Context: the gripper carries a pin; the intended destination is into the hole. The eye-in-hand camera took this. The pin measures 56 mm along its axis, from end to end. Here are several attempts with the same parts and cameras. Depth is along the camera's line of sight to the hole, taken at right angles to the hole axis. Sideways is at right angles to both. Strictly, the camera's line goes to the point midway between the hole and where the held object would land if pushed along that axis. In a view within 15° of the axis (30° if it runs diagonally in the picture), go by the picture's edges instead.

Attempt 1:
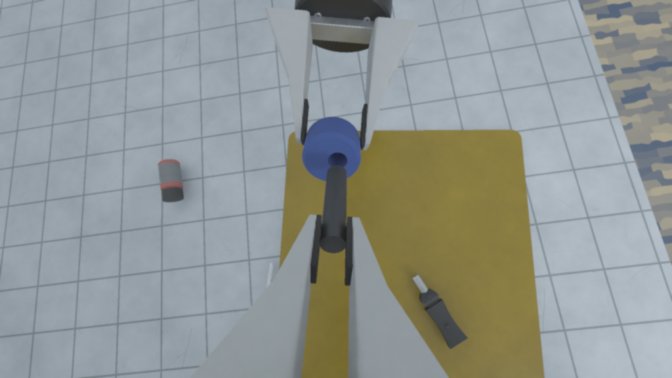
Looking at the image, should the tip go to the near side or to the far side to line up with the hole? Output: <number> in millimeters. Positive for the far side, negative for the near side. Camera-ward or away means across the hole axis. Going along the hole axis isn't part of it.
0
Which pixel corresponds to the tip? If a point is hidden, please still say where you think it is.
(336, 173)
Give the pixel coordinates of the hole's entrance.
(337, 160)
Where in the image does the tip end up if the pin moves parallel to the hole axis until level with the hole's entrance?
(337, 160)
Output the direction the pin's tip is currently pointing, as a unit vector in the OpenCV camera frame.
[0.04, -0.63, 0.78]

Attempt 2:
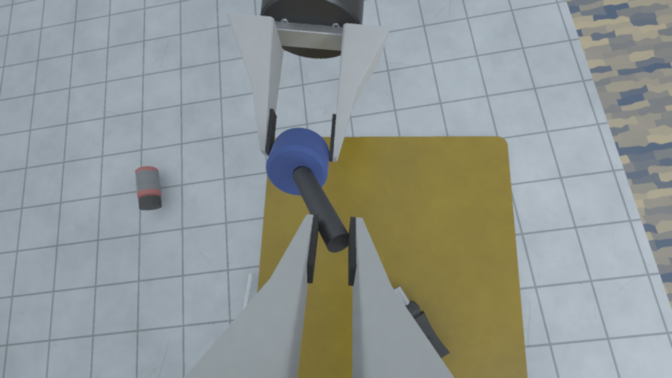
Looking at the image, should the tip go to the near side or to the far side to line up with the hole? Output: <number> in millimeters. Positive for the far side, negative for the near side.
3
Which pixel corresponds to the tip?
(302, 175)
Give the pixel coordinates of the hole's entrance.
(303, 174)
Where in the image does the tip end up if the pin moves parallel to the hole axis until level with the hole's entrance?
(303, 171)
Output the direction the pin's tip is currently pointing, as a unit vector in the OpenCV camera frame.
[-0.38, -0.60, 0.70]

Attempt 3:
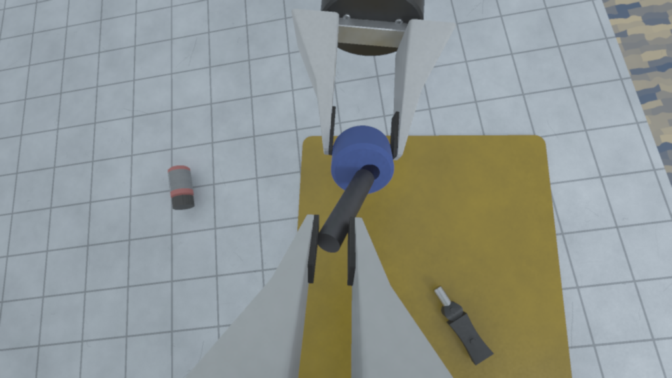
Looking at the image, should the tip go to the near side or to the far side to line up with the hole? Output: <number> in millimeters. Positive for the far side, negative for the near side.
-2
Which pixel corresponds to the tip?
(364, 177)
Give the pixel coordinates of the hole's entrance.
(369, 172)
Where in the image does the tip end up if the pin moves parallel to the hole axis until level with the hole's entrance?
(364, 175)
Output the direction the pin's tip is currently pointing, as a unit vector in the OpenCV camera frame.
[0.38, -0.57, 0.73]

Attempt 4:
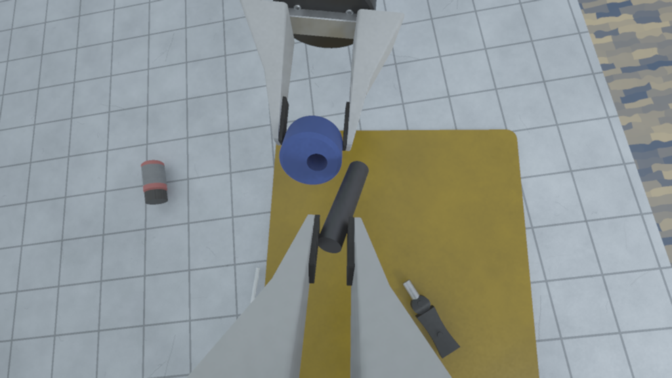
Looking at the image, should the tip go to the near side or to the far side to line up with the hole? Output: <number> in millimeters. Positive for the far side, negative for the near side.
0
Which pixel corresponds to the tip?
(358, 169)
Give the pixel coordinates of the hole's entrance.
(317, 162)
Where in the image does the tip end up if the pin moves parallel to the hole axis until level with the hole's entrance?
(358, 164)
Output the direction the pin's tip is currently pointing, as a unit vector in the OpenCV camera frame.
[0.30, -0.68, 0.67]

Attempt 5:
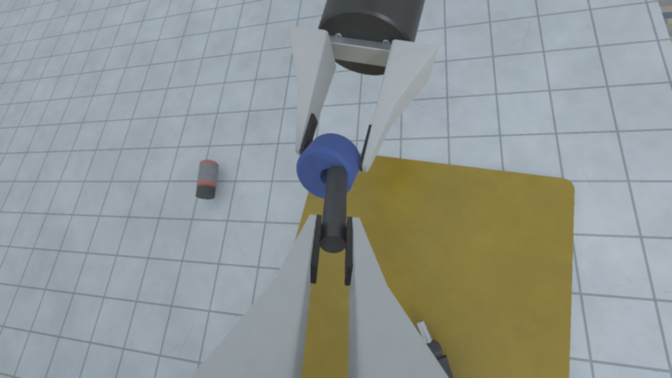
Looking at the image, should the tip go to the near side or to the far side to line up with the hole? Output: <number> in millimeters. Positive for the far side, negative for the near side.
7
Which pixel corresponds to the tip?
(336, 173)
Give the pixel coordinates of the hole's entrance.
(329, 177)
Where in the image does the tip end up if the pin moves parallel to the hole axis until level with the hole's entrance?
(337, 172)
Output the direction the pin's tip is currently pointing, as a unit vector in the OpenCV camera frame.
[0.04, -0.63, 0.78]

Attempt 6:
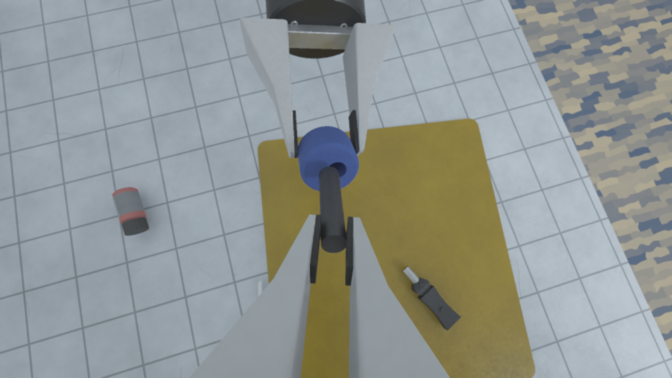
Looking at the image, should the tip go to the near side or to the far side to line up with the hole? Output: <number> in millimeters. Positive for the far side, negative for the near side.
4
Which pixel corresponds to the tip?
(328, 174)
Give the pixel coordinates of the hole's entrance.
(337, 170)
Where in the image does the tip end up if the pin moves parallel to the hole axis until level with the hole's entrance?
(327, 168)
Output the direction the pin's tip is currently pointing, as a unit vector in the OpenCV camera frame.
[-0.06, -0.61, 0.79]

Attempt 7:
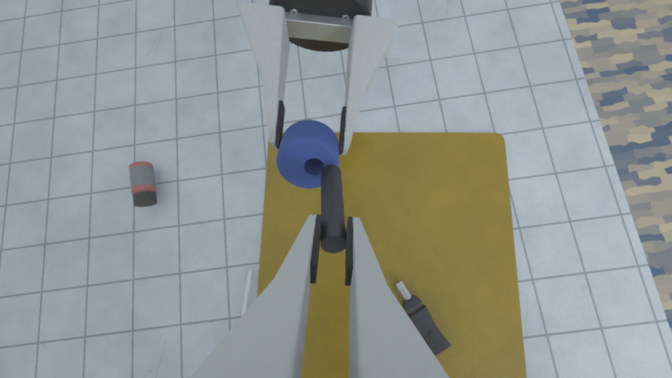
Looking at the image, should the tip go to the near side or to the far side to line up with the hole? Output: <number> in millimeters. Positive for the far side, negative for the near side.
-2
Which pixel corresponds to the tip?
(331, 173)
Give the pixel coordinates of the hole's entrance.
(314, 166)
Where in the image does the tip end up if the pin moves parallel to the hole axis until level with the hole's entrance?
(331, 170)
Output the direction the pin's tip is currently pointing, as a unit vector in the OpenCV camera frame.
[-0.03, -0.63, 0.77]

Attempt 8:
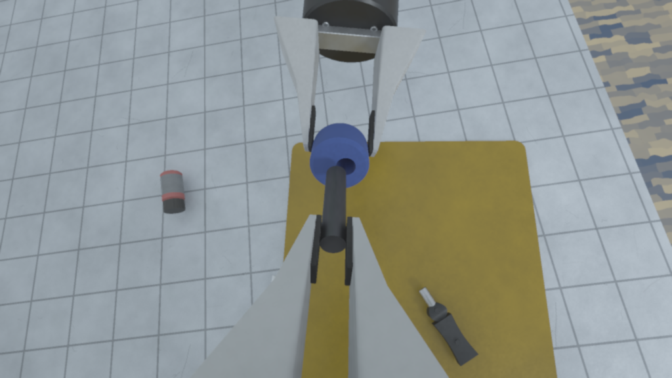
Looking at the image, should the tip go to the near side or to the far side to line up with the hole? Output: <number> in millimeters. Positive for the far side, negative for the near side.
0
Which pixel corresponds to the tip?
(336, 174)
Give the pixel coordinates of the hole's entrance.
(345, 166)
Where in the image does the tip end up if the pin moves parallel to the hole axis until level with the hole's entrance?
(336, 166)
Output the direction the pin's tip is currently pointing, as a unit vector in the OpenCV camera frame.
[0.03, -0.62, 0.78]
